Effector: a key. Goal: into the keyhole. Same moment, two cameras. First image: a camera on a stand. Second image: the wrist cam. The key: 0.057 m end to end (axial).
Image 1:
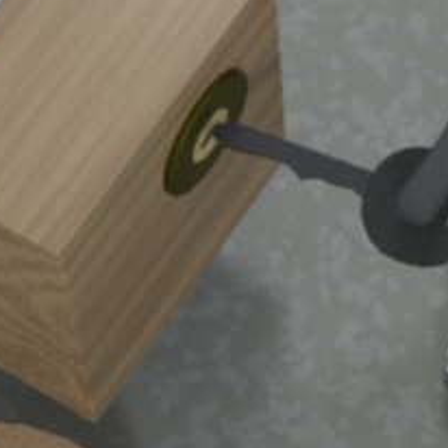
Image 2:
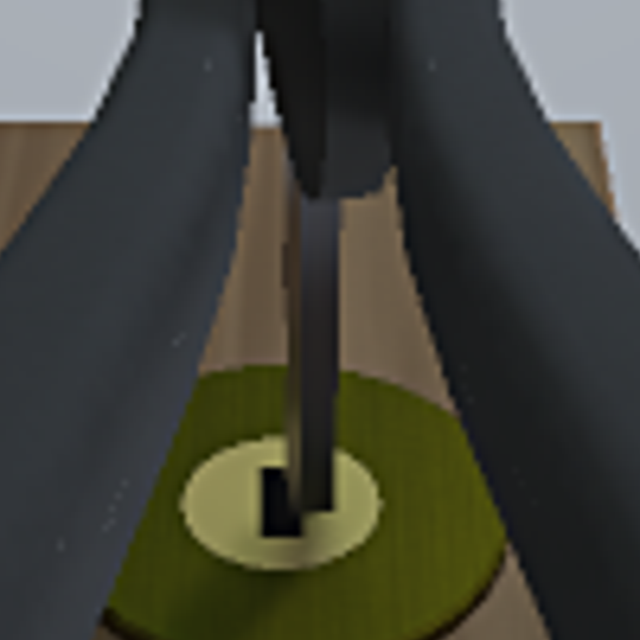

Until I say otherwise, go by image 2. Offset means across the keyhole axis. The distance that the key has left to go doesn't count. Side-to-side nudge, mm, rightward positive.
-1.6 mm
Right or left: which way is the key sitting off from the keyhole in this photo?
right
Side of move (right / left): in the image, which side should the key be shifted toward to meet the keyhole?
Left
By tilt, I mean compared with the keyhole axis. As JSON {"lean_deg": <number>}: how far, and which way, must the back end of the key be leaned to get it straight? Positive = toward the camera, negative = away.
{"lean_deg": -10}
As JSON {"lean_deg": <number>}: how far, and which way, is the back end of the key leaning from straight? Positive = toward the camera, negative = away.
{"lean_deg": 10}
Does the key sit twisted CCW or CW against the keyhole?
It sits twisted 11° CCW.
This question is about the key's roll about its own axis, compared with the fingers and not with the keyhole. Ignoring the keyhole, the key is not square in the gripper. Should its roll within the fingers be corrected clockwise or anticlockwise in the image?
Clockwise
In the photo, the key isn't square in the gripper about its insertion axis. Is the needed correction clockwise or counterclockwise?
Clockwise
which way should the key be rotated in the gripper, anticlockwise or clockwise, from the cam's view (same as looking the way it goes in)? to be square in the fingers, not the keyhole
clockwise
